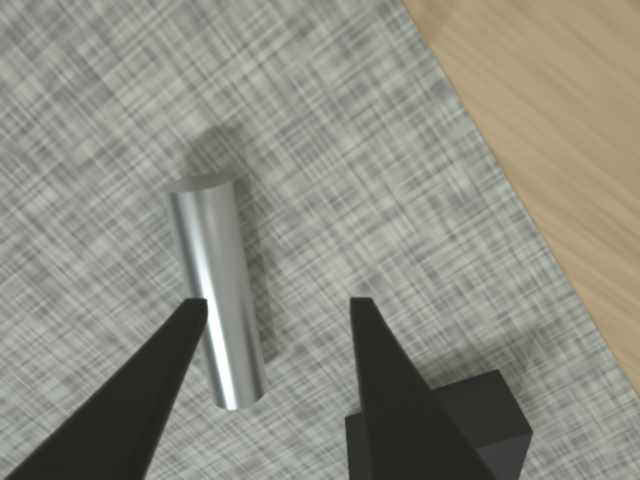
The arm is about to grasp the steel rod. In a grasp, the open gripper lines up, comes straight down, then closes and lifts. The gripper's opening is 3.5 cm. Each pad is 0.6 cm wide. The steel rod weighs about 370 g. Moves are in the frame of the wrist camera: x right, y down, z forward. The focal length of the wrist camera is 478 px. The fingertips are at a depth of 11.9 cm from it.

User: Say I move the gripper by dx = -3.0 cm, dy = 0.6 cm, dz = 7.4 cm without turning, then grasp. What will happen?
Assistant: It's held firmly, and lifts cleanly.

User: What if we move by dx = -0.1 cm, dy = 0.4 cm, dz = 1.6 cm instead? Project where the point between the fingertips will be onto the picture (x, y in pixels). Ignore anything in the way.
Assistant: (279, 311)

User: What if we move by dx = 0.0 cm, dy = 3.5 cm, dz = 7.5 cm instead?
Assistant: (295, 366)

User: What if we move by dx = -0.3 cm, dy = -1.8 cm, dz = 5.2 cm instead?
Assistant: (282, 235)

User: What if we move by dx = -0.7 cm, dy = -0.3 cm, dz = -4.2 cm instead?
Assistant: (215, 325)
